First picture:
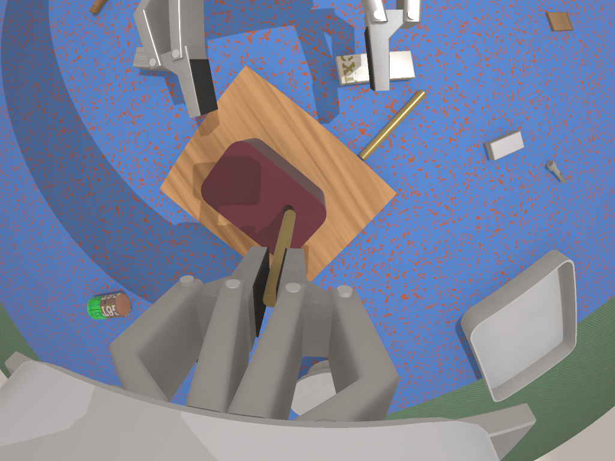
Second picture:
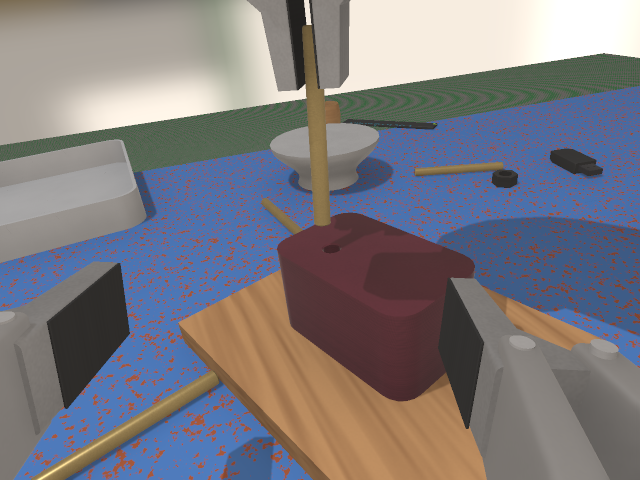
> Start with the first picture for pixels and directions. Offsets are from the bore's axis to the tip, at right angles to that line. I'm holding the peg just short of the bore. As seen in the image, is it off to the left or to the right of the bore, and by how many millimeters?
To the right, 1.9 mm

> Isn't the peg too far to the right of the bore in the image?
Yes

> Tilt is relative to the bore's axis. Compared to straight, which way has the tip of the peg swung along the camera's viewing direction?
Toward the camera

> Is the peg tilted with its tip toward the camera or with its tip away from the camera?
It's tilted 9° with its tip toward the camera.

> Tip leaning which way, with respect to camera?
Toward the camera.

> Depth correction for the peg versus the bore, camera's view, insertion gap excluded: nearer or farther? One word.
farther

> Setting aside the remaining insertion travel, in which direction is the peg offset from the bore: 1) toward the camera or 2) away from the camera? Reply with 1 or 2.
1

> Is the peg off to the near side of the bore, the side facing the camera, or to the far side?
near
